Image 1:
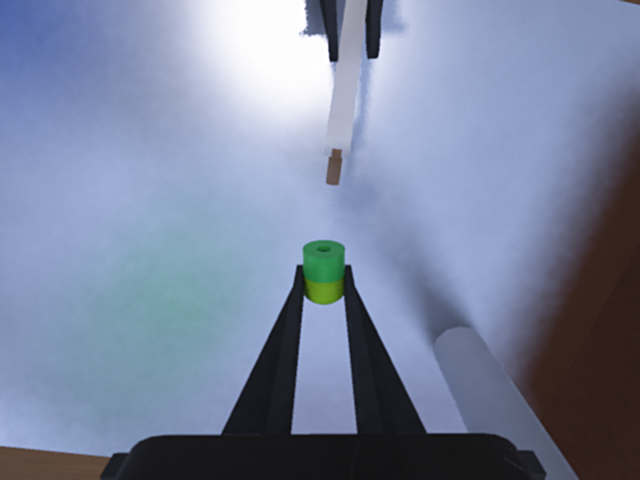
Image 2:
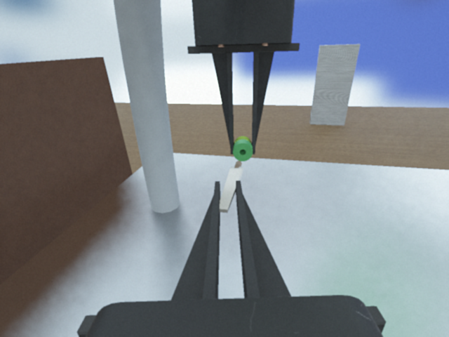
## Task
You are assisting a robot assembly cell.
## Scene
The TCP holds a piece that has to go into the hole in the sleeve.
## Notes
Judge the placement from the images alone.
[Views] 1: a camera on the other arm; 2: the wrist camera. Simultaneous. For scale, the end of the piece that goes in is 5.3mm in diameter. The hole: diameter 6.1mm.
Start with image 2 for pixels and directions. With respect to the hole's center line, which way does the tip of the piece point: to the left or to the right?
Right

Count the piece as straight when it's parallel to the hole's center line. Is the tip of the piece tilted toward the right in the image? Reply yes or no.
yes

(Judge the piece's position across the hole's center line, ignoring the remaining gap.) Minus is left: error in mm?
-3.3 mm

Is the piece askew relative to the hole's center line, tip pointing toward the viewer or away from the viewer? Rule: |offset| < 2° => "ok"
ok
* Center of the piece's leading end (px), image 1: (332,183)
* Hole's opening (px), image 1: (323,248)
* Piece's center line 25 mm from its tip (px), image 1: (341,116)
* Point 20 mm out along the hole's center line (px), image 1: (323,203)
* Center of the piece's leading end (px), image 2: (238,163)
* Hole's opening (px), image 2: (242,152)
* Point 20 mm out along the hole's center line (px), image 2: (242,160)
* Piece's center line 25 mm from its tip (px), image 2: (234,176)
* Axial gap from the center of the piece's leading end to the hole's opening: 28.5 mm
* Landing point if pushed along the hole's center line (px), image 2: (239,151)
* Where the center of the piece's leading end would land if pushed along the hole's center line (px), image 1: (331,249)

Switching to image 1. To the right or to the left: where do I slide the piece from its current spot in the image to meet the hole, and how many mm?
To the left, 3.3 mm
